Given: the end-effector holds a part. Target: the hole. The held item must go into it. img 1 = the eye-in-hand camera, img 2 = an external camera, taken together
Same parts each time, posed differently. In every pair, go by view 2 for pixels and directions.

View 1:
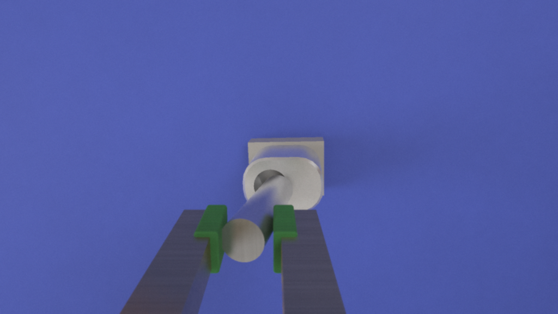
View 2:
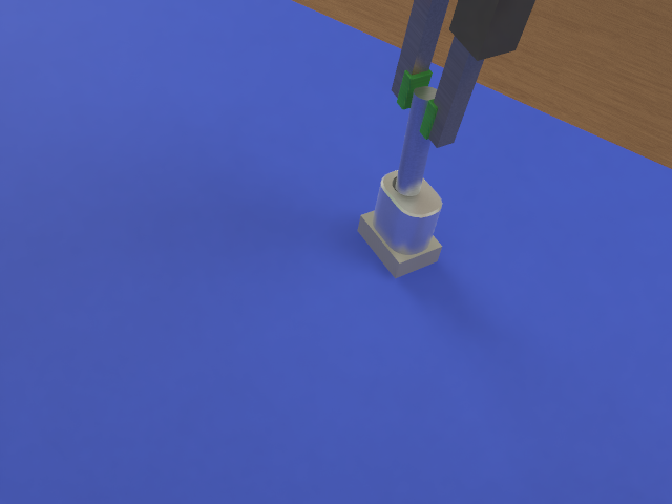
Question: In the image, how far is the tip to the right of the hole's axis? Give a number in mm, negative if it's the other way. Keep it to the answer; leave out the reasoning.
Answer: 1

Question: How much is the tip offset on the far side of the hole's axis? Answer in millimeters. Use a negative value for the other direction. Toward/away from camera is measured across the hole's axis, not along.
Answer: -4
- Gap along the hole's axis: 1 mm

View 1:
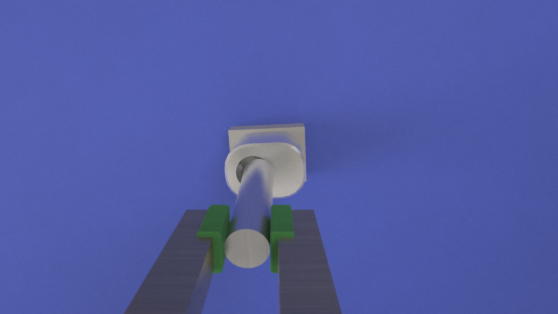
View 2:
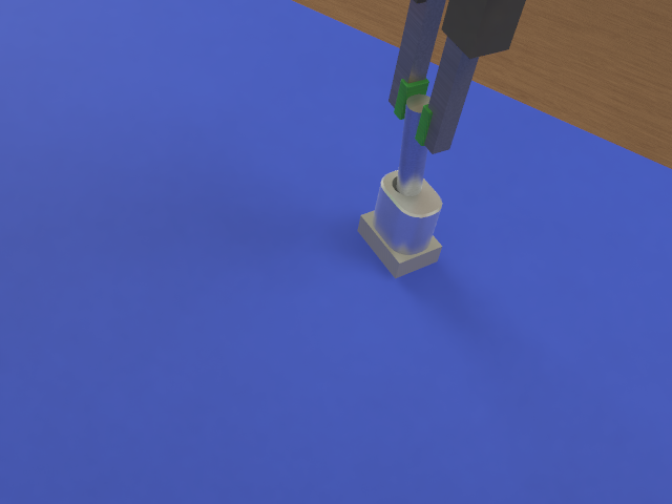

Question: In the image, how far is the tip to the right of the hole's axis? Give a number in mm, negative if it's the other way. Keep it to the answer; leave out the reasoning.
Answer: 2

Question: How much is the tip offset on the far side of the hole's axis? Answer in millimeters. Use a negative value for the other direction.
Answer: -2
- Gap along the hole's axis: 1 mm

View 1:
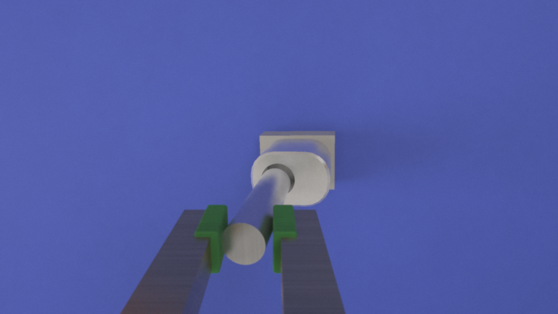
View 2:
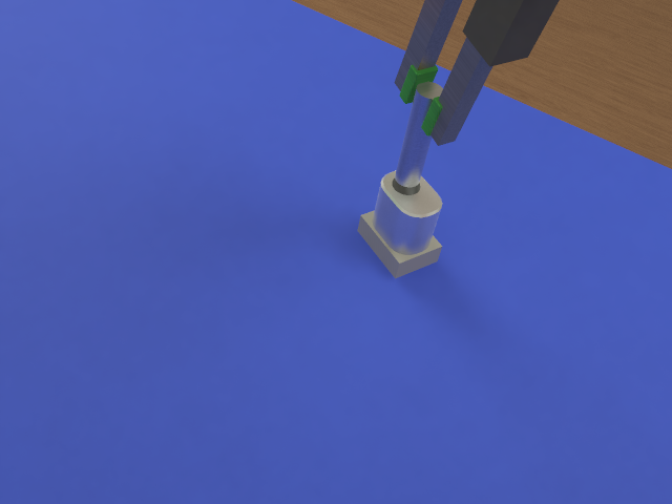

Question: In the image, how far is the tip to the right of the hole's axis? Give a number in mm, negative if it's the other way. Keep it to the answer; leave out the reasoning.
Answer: 0

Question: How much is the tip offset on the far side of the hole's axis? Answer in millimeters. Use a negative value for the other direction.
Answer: 0
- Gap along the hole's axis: 5 mm

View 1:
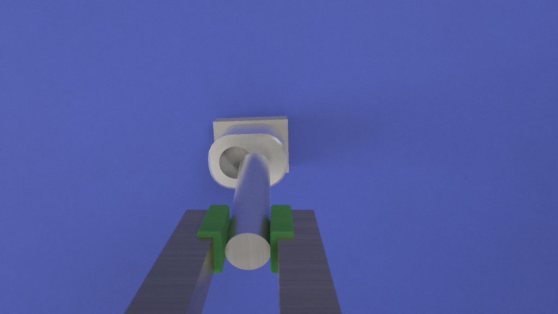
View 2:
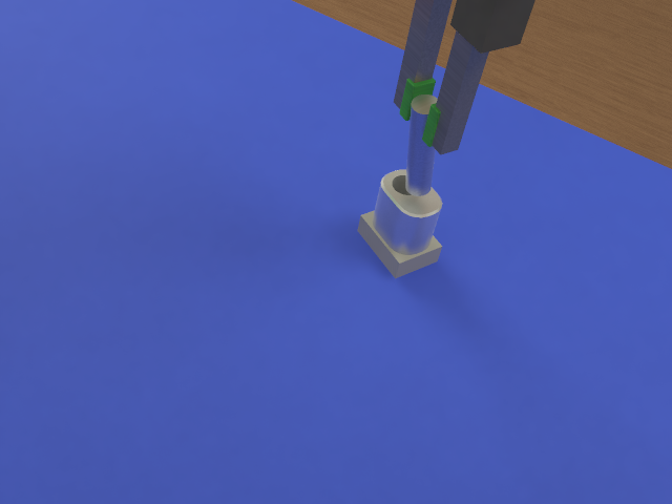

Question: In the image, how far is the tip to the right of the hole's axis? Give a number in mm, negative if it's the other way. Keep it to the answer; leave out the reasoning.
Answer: 7

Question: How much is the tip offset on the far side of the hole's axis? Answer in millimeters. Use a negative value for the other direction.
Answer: -7
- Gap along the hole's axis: 8 mm

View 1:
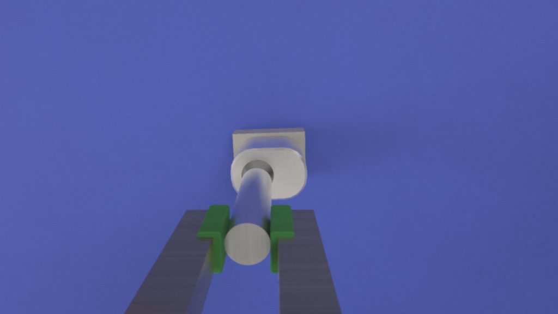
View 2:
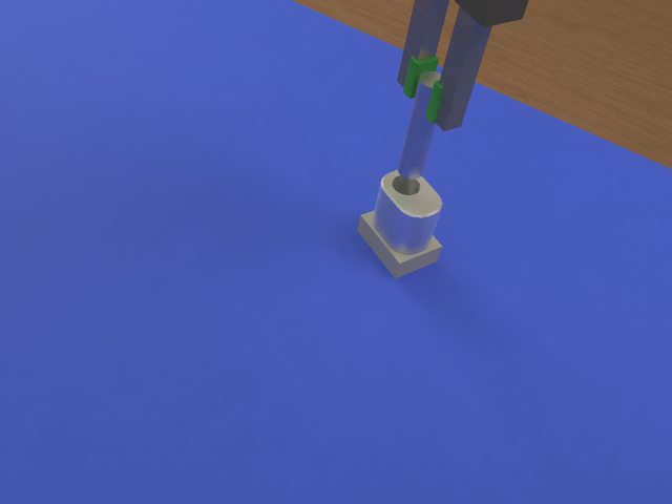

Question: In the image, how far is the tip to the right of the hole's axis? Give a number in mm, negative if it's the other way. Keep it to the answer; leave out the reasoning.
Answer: 0

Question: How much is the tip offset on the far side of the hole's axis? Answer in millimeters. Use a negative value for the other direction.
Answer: 0
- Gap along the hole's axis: 12 mm

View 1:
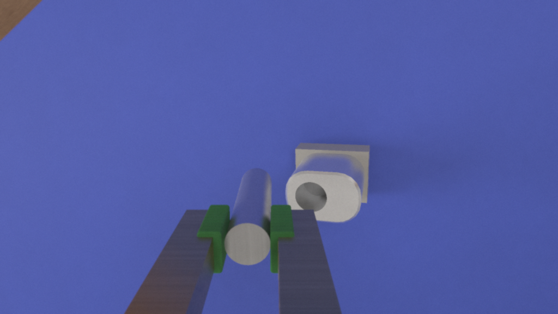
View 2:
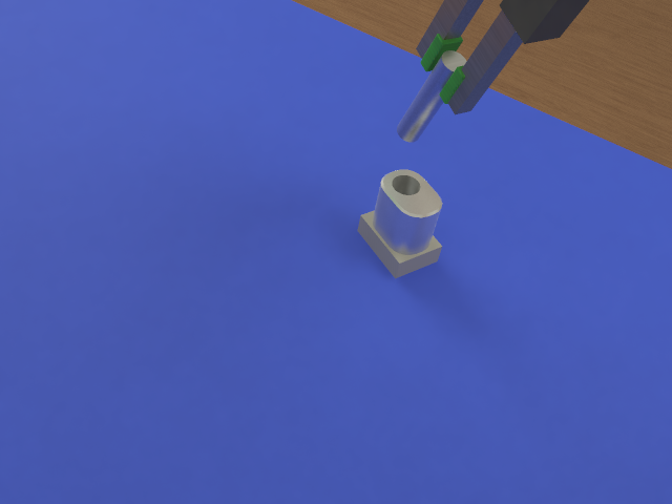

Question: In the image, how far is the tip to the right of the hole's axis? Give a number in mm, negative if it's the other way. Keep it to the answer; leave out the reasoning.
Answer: -6

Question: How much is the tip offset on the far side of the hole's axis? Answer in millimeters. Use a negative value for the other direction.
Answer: 26
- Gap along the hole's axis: 18 mm
